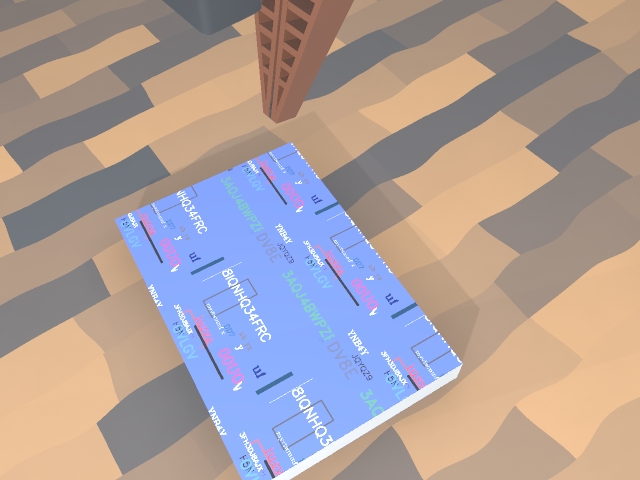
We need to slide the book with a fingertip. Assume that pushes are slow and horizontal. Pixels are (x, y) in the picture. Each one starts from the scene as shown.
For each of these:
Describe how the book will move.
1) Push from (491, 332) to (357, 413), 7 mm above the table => It slides, and turns clockwise by about 25° (seen from above).
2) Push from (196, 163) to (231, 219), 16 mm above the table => It slides along with almost no turn.
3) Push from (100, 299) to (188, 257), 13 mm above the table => It slides, and turns clockwise by about 15° (seen from above).
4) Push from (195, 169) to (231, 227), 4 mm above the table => It slides along with almost no turn.
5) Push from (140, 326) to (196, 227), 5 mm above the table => It slides, and turns clockwise by about 30° (seen from above).
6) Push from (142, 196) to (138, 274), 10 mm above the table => It slides, and turns counterclockwise by about 20° (seen from above).
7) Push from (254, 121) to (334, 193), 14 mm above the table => It slides, and turns clockwise by about 20° (seen from above).
